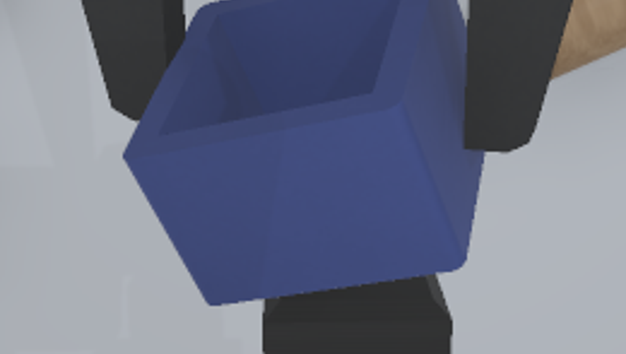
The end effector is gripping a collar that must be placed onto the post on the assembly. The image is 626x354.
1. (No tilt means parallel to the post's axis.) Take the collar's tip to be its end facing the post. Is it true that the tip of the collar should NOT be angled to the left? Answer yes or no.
no

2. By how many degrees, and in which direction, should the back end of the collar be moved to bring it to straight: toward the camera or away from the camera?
21°, away from the camera

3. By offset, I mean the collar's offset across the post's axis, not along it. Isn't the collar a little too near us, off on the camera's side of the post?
Yes

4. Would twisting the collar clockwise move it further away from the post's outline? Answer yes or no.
Yes

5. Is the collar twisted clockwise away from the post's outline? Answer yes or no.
Yes

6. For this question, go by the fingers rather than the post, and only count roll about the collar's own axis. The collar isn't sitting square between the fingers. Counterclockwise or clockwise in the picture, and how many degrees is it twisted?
Counterclockwise, 4°

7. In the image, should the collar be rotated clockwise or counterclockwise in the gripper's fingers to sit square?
clockwise

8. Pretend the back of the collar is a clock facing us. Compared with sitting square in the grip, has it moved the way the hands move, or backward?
It has moved backward, 4°.
